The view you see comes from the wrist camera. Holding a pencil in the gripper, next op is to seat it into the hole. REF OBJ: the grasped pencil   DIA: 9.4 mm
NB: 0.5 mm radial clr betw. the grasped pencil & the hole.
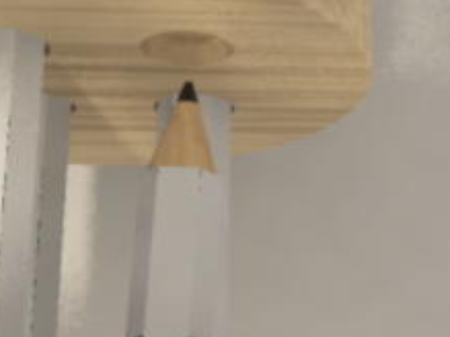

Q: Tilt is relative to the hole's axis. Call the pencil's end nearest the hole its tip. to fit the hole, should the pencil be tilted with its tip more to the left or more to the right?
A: left
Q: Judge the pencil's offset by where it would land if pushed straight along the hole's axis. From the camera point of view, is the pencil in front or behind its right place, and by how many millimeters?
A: Behind, 6.7 mm
